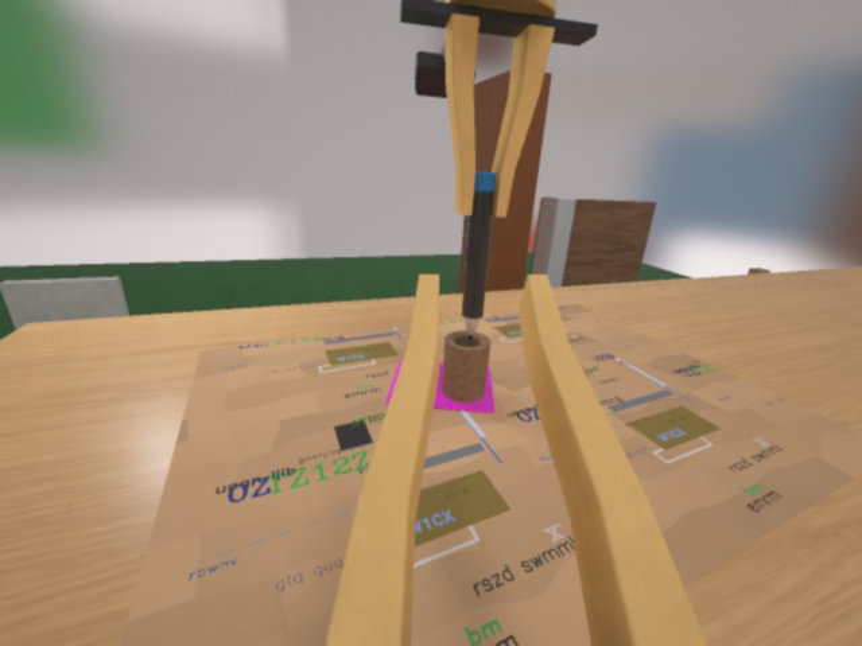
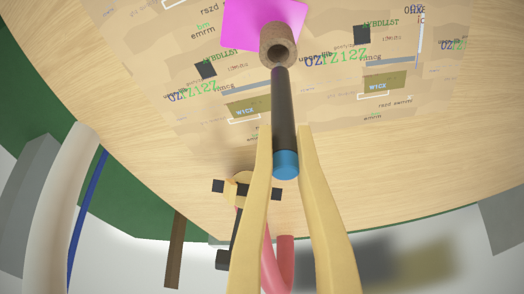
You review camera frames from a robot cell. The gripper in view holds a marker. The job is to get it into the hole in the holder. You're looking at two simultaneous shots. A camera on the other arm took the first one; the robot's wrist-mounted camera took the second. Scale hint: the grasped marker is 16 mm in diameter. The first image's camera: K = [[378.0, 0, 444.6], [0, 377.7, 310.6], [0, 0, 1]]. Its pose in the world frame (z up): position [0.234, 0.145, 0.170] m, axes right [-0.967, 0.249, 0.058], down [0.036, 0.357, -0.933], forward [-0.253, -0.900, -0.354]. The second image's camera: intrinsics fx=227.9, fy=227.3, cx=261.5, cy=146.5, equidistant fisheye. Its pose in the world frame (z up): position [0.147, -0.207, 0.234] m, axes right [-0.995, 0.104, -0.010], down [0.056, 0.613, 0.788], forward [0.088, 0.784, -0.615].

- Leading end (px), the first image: [470, 340]
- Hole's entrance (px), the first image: [467, 339]
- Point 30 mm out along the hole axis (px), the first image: [471, 303]
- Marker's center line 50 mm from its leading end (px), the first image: [475, 276]
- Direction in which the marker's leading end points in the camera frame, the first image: [-0.05, 0.93, 0.36]
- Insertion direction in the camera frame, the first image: [-0.06, 0.93, 0.35]
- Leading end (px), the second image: [278, 61]
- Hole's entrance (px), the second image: [278, 54]
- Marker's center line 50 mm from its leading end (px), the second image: [281, 95]
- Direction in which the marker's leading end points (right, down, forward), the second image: [0.02, -0.79, 0.62]
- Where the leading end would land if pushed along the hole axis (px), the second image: [278, 60]
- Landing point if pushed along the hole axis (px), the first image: [470, 343]
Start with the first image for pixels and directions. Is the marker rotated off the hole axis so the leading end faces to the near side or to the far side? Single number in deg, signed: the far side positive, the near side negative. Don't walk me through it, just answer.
0.1
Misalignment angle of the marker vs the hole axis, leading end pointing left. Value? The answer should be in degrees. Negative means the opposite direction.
-0.6
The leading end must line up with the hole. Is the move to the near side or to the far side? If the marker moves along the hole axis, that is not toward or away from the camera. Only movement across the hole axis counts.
Far side
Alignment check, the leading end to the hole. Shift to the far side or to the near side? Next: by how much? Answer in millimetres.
Far side, 5.5 mm
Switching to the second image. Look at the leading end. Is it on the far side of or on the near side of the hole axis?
Far side
